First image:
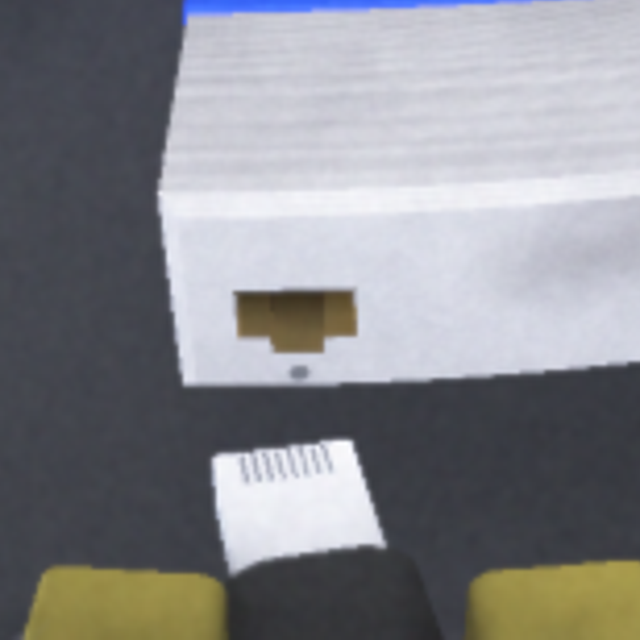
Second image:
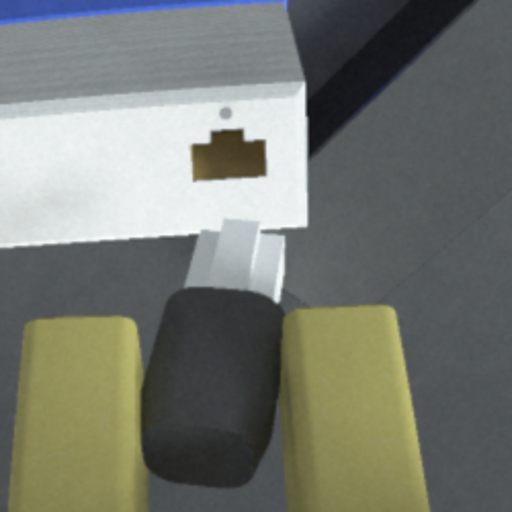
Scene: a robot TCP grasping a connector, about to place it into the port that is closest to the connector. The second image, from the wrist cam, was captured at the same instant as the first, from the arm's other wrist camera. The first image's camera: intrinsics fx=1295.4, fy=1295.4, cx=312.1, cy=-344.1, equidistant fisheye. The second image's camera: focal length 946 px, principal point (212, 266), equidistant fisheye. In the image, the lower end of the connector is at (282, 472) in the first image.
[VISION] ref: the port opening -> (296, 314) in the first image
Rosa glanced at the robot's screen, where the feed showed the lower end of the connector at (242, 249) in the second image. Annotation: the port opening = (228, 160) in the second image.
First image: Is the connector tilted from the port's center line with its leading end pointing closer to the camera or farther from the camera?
farther

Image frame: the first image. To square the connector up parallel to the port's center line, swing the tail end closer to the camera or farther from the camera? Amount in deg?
farther, 4°

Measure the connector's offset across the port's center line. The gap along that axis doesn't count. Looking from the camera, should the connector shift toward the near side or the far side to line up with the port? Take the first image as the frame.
Far side

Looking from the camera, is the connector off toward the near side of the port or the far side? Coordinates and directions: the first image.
Near side
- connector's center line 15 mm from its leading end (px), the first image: (316, 600)
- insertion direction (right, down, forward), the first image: [0.00, -0.25, 0.97]
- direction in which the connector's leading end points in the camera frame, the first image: [-0.19, -0.17, 0.97]
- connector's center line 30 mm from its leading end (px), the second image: (207, 413)
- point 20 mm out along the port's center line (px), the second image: (234, 232)
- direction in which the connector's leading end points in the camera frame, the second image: [0.16, -0.65, 0.74]
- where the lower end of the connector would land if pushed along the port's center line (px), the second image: (235, 167)
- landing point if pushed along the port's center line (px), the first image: (285, 304)
